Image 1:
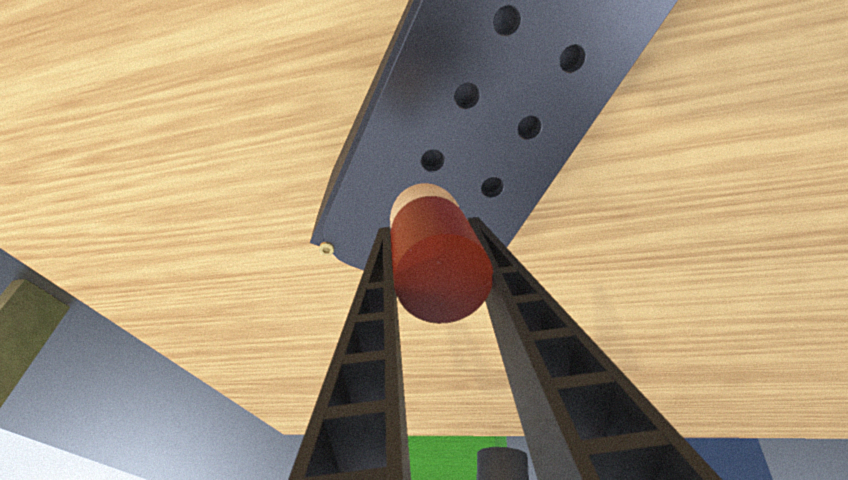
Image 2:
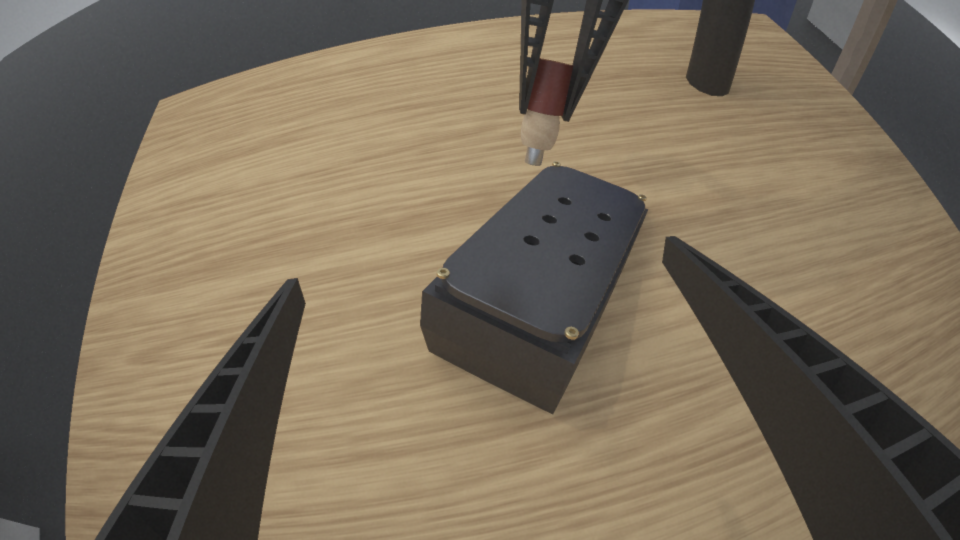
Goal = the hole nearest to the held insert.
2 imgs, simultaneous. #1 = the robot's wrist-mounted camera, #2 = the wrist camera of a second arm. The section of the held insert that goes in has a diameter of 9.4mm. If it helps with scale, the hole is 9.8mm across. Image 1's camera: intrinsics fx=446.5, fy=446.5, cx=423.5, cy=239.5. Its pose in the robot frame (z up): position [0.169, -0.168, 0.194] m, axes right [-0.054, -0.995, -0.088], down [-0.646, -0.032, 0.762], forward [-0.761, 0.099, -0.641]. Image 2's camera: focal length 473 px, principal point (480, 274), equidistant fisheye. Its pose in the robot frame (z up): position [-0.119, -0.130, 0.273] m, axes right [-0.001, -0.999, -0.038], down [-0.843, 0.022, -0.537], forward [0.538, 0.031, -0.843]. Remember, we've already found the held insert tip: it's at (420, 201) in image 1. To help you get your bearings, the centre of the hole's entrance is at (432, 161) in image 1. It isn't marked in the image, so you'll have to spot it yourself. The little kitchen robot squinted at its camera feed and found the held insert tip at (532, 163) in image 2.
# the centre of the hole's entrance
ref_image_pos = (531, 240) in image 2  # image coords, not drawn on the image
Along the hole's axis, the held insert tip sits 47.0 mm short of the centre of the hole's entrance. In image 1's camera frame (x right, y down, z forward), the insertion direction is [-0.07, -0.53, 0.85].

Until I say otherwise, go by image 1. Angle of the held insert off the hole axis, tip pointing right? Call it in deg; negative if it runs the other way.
-3
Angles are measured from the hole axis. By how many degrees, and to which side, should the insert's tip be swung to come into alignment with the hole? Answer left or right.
3 degrees, right
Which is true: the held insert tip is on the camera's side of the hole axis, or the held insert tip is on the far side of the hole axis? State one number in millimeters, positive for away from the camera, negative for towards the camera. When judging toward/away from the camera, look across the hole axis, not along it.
-6.8
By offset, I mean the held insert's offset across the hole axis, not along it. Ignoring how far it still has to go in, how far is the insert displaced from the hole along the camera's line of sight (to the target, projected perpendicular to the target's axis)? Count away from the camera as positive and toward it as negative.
-6.8 mm
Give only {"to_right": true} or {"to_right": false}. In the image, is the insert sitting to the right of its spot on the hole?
{"to_right": false}
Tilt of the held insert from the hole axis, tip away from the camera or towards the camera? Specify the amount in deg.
Away, 10°
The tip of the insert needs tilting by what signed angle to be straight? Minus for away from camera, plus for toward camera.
+10°
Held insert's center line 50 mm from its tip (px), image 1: (439, 266)
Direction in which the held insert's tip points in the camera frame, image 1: [-0.09, -0.37, 0.93]
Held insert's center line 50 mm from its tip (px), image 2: (551, 73)
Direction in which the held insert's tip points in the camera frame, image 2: [-0.16, 0.86, 0.48]
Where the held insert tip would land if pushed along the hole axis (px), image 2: (517, 233)
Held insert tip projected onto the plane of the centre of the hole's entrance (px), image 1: (413, 149)
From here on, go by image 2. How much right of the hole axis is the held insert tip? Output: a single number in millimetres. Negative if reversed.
-9.0
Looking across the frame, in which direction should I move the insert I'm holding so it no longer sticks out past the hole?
To the right.
